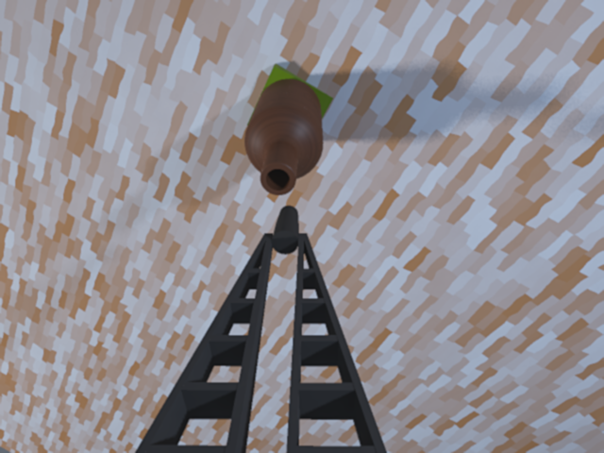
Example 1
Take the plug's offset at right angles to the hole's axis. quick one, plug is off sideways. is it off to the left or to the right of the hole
to the right
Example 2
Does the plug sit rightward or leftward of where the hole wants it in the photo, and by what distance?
Rightward, 7.7 mm
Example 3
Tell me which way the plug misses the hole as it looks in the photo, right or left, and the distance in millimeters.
Right, 7.7 millimeters
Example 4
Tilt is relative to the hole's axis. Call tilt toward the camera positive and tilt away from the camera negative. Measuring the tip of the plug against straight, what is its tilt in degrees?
-5°
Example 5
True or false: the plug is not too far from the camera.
False
